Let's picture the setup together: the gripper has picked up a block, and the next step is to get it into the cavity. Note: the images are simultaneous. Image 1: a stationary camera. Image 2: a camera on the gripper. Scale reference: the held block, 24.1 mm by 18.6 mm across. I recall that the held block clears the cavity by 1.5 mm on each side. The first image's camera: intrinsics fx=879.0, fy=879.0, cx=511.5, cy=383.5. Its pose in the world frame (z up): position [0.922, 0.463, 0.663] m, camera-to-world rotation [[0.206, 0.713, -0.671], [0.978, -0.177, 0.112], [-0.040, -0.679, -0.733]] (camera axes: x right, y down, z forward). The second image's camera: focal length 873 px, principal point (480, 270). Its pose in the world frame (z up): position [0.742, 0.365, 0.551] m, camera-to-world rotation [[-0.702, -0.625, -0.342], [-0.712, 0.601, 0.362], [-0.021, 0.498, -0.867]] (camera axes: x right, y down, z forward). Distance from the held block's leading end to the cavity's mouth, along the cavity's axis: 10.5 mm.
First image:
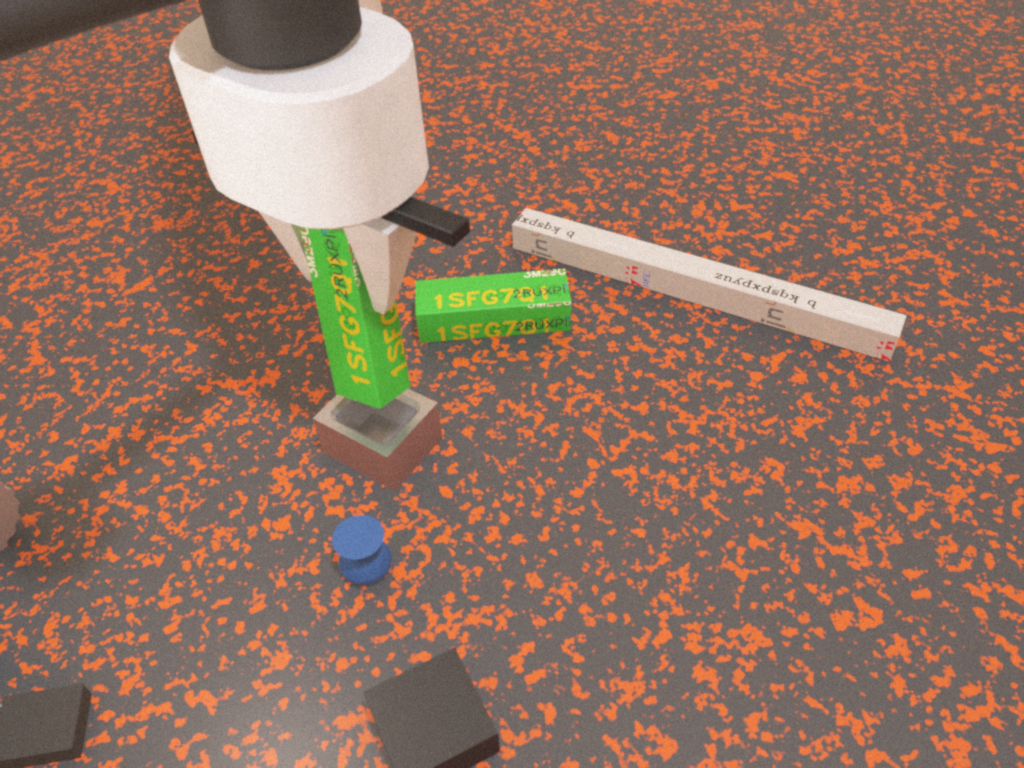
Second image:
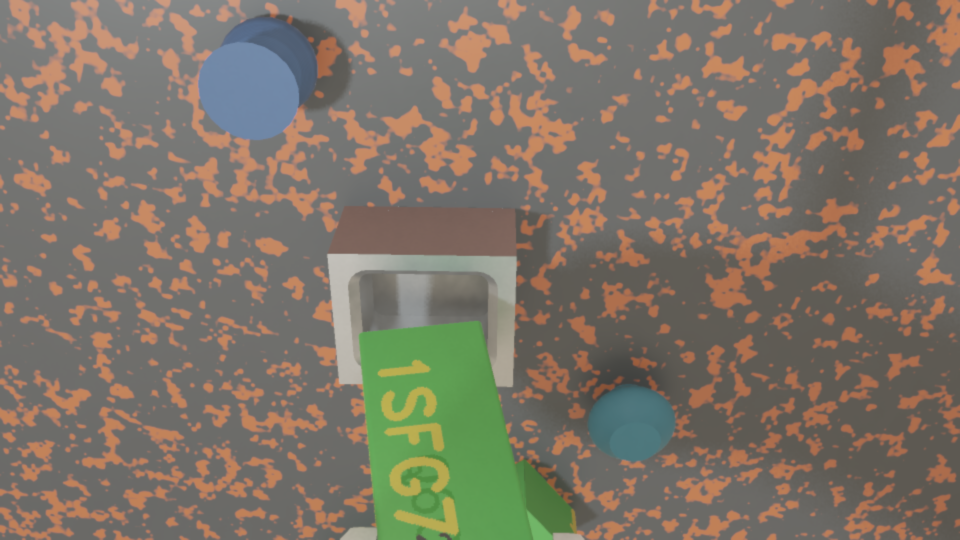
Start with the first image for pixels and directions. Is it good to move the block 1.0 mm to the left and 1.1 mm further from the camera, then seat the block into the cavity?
Not yet. That move goes the wrong way. Swing the block's back end 16.5 degrees nearer to the camera, pivoting on its tip. Shift the block 1.0 mm to the left and 1.1 mm nearer to the camera. Then slide it straight in.
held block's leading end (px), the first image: (373, 390)
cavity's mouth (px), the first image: (375, 410)
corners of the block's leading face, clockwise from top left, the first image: (335, 394), (367, 372), (411, 386), (380, 409)
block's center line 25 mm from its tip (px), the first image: (362, 334)
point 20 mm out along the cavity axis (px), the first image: (367, 376)
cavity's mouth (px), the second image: (423, 323)
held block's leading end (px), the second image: (420, 358)
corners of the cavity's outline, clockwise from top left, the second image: (356, 278), (488, 280), (487, 365), (363, 363)
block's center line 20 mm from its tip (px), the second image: (433, 437)
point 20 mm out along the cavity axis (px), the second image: (416, 380)
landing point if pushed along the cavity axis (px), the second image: (424, 329)
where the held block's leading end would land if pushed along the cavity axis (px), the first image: (377, 407)
